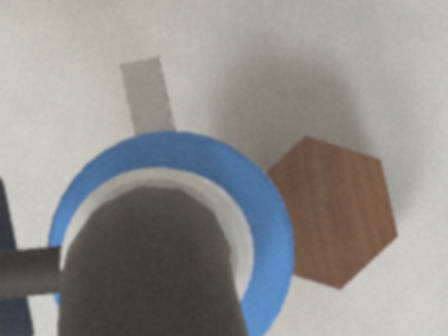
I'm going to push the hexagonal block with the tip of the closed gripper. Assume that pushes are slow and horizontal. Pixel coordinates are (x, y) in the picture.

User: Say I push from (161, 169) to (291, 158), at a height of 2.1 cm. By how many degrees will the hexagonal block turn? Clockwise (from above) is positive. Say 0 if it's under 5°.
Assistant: 21
